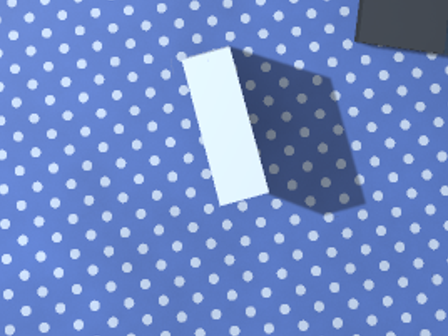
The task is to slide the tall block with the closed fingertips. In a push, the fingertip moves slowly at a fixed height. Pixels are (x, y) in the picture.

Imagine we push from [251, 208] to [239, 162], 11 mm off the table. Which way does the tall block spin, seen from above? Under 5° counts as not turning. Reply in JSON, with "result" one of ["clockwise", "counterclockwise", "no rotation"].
{"result": "no rotation"}
